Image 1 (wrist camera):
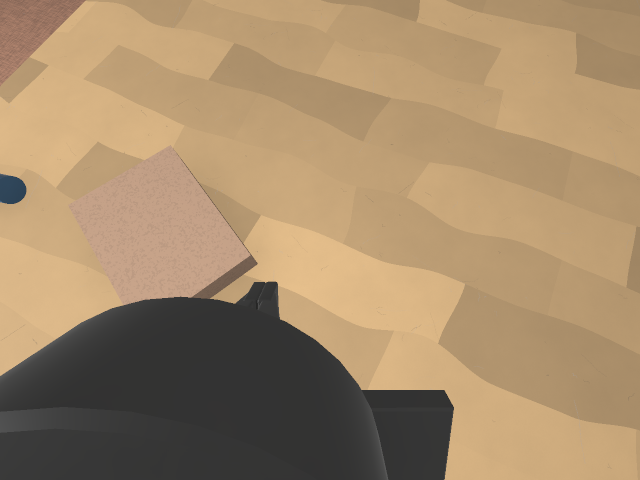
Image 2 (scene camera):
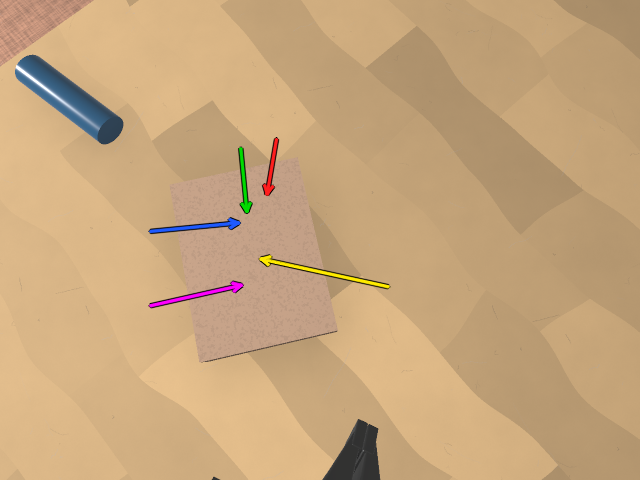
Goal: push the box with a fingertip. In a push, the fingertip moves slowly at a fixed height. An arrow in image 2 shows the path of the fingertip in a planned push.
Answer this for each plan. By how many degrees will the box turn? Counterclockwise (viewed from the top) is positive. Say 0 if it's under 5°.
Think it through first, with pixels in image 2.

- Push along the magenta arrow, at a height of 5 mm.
Center of mass: [253, 258]
Path: [150, 305] to [241, 285]
Looking along the push, its line passes 16 mm right of the center of mass.
Pushing on the right turns it counterclockwise.
Answer: 14
